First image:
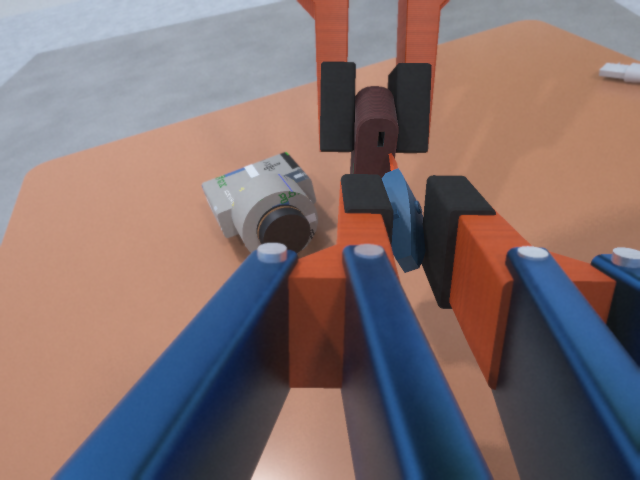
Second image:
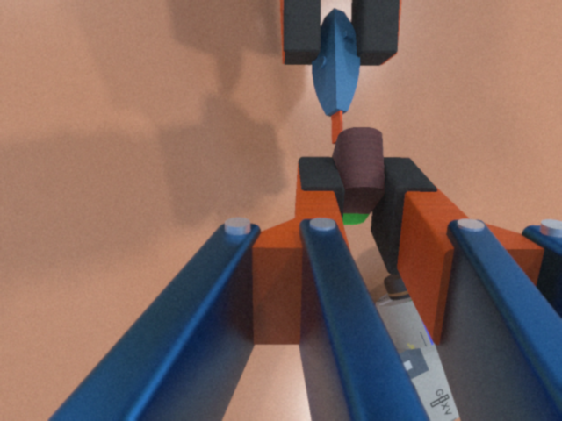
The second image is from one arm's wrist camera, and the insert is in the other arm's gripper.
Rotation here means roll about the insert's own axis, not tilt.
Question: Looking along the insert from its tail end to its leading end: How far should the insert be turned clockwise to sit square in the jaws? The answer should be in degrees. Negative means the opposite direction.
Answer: +29
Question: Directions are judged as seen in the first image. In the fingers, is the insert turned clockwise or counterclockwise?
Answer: counterclockwise
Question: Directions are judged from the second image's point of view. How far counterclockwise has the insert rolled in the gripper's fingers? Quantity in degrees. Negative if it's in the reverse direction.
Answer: -29
